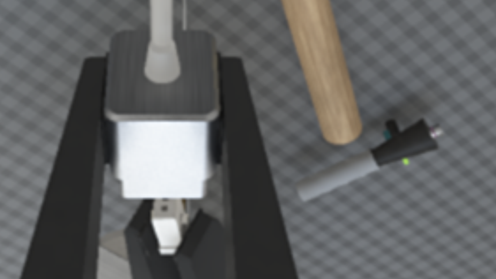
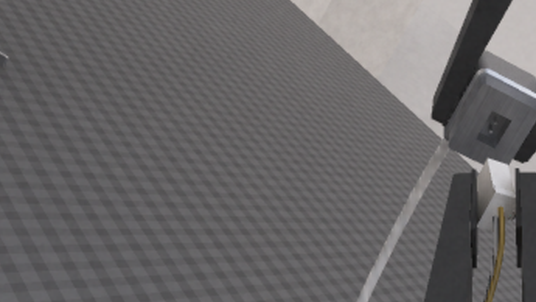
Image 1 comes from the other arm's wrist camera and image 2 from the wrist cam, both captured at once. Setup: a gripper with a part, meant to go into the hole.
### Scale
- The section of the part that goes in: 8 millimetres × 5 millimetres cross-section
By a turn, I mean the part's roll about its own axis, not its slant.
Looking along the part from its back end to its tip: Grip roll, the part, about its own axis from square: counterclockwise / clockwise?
clockwise
